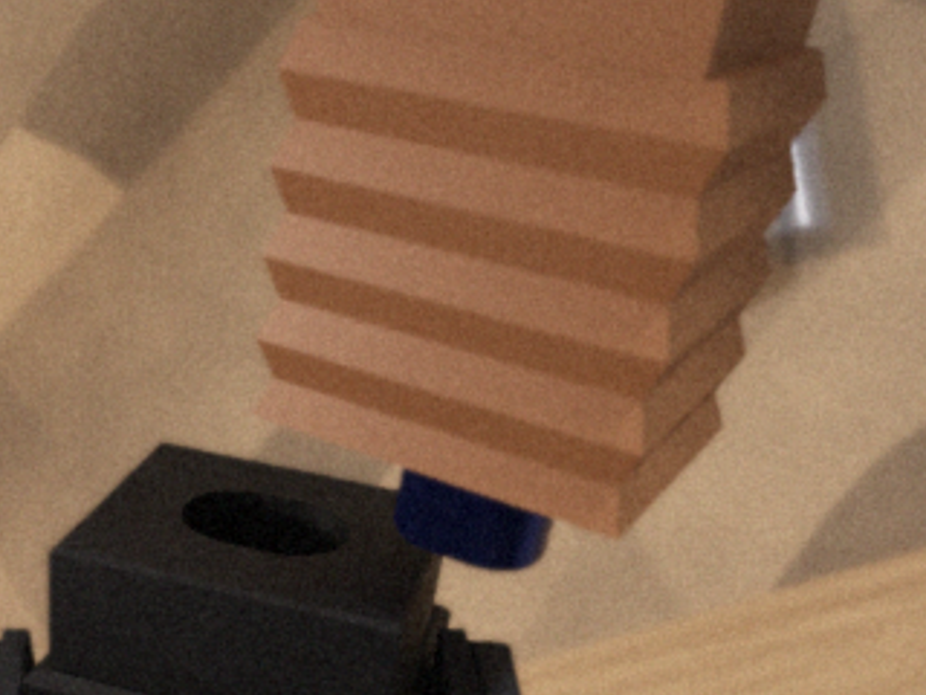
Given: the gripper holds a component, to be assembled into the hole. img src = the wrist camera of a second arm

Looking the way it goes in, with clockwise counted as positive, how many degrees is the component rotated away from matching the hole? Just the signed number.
+16.9
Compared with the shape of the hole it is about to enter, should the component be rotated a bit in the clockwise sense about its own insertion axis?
No
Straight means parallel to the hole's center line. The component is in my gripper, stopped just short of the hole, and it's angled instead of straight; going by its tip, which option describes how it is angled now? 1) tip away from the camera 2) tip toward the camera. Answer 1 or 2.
1
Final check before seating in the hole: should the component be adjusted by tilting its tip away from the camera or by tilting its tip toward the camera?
It should be adjusted by tilting its tip 2.4° toward the camera.
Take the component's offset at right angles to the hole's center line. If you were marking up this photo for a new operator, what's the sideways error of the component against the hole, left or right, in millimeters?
Right, 14.9 mm
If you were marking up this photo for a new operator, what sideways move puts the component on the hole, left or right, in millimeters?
Left, 14.9 mm
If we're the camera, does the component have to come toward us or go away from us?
away from us
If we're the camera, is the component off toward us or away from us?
toward us
